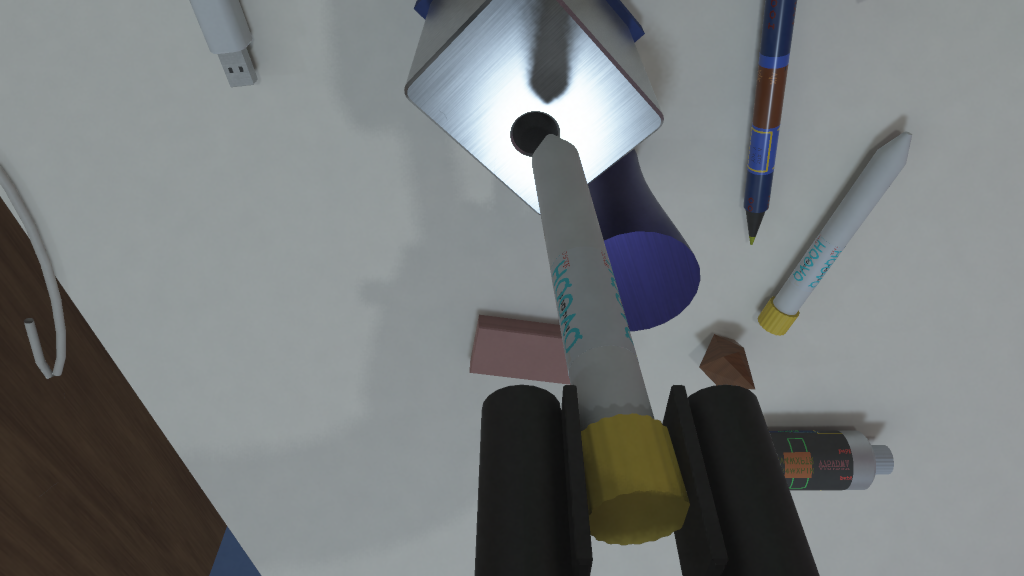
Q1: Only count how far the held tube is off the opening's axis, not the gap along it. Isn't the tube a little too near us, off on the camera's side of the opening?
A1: Yes

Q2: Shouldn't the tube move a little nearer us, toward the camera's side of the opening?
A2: No

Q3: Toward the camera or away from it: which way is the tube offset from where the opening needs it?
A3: Toward

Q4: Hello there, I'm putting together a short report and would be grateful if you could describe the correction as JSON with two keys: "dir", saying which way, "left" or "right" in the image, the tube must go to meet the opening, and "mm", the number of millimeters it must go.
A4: {"dir": "left", "mm": 3.6}

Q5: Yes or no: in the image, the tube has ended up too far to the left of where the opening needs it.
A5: No

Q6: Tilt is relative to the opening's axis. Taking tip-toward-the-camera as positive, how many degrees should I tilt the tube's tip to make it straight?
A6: -2 degrees

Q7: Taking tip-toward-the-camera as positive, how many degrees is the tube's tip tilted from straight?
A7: 2 degrees

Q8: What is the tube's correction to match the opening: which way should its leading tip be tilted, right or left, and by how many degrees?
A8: Right, 4 degrees
